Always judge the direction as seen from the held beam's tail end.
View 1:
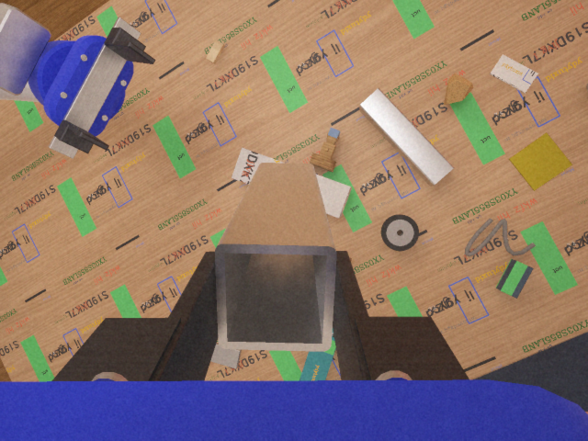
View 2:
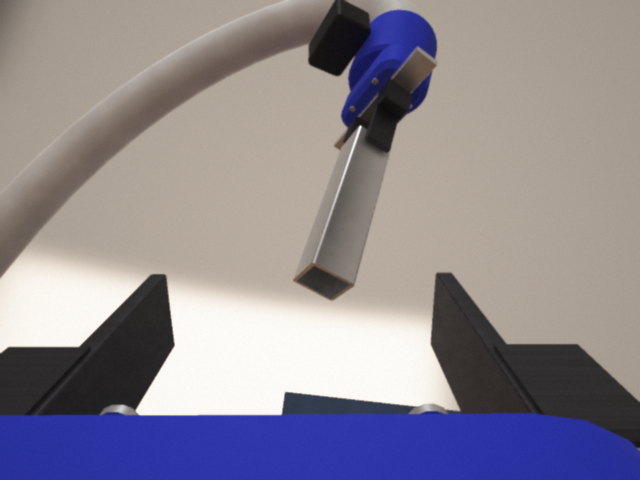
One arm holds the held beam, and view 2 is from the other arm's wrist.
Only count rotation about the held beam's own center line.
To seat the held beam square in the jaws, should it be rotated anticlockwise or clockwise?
Anticlockwise
